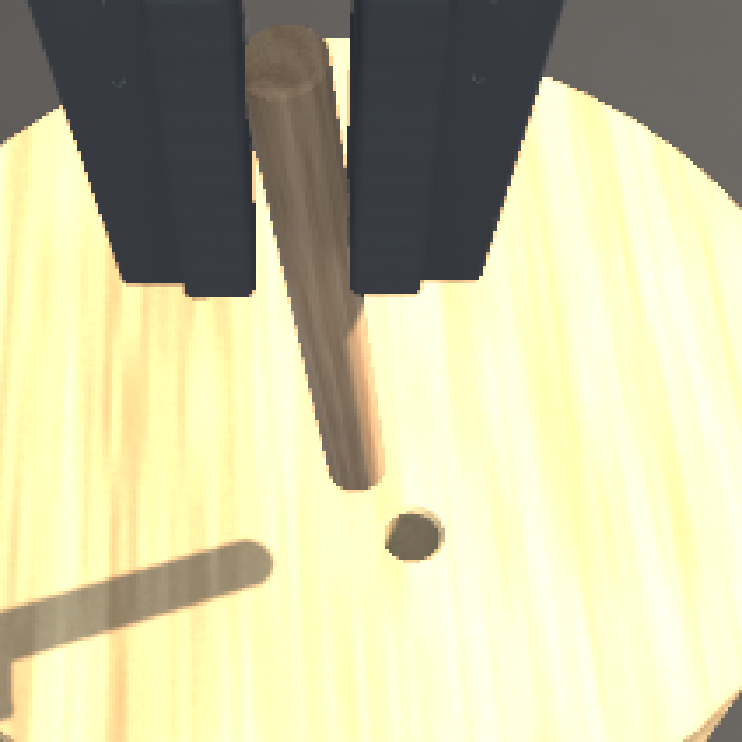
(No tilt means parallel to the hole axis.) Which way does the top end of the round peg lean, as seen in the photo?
Left

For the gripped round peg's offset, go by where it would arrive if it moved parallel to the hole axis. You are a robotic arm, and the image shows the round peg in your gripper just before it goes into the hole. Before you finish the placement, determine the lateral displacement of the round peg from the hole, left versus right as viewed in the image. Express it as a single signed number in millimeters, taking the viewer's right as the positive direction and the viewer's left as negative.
-6 mm

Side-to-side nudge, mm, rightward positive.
6 mm

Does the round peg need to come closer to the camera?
No.

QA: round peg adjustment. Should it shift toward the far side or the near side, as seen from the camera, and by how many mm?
Far side, 1 mm

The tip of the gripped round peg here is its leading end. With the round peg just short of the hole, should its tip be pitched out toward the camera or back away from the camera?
Out toward the camera

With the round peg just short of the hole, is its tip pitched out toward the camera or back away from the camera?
Back away from the camera

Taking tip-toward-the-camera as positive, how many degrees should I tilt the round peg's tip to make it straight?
5.7 degrees
